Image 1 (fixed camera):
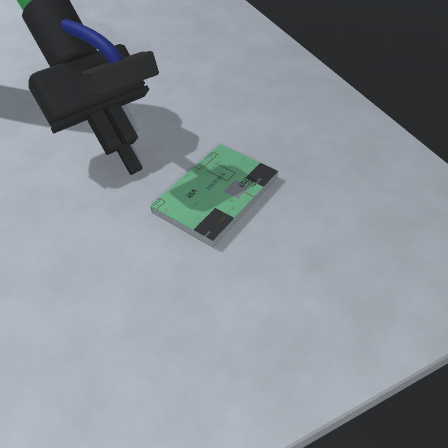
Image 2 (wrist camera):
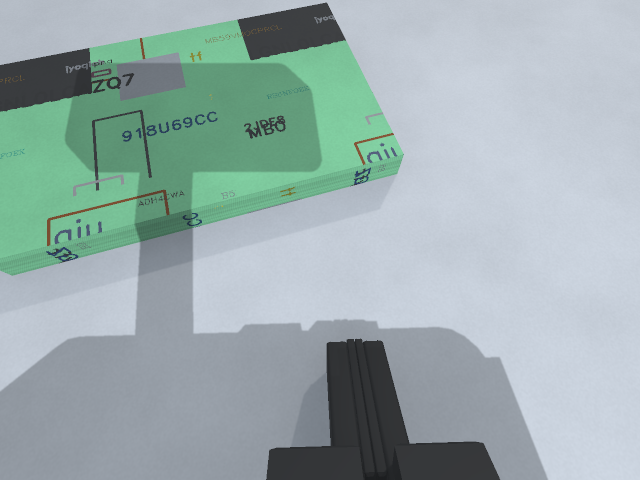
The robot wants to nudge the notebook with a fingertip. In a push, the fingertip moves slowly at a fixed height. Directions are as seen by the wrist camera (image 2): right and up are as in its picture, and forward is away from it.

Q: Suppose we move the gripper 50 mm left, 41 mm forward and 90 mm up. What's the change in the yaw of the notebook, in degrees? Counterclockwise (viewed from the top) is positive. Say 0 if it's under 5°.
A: 18

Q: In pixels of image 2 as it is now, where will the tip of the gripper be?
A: (211, 84)

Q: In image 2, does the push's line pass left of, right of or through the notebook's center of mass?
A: Right of it

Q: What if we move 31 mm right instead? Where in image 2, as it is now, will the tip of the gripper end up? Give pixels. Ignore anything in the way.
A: (470, 350)
